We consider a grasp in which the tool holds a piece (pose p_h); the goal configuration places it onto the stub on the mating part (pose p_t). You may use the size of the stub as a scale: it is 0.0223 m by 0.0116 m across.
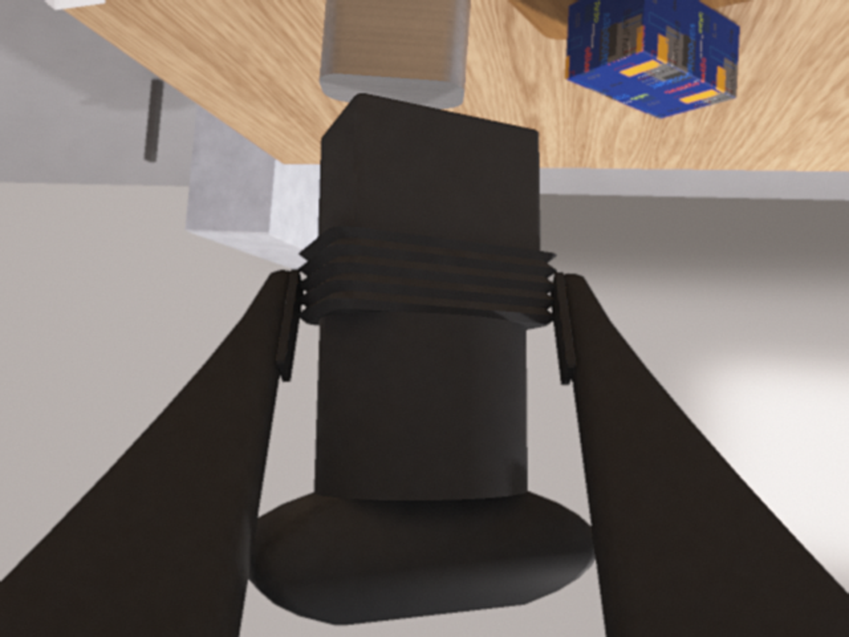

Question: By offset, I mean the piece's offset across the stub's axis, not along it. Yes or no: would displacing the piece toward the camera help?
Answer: No

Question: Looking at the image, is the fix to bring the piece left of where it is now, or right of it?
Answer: The fix is to bring it left.

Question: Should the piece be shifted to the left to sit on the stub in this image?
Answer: Yes

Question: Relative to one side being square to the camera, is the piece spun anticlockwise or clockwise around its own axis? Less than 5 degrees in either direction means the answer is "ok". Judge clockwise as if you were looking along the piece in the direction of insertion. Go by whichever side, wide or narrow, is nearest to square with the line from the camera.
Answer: clockwise

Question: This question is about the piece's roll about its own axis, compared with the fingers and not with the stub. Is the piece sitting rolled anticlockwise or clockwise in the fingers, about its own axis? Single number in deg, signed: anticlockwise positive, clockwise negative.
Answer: -24.6

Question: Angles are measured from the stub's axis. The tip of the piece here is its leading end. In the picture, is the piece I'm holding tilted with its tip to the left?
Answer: Yes

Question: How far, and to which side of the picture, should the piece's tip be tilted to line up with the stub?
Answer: 3.2° to the right

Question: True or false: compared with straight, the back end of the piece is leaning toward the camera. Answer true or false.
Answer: true

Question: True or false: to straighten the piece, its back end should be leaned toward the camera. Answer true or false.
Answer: false

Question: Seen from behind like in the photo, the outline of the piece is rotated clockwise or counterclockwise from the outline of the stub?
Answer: clockwise

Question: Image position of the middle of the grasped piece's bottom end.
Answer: (428, 134)

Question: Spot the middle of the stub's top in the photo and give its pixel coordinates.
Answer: (392, 92)

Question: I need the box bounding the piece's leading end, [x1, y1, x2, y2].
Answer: [318, 90, 542, 168]

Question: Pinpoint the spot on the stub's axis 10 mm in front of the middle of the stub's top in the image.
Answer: (387, 155)

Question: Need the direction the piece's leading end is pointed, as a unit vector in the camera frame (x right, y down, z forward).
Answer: [0.01, -0.99, 0.14]

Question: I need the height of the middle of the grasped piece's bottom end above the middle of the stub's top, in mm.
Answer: 7.8 mm

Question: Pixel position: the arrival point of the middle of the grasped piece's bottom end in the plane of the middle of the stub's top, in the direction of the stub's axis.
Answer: (432, 83)
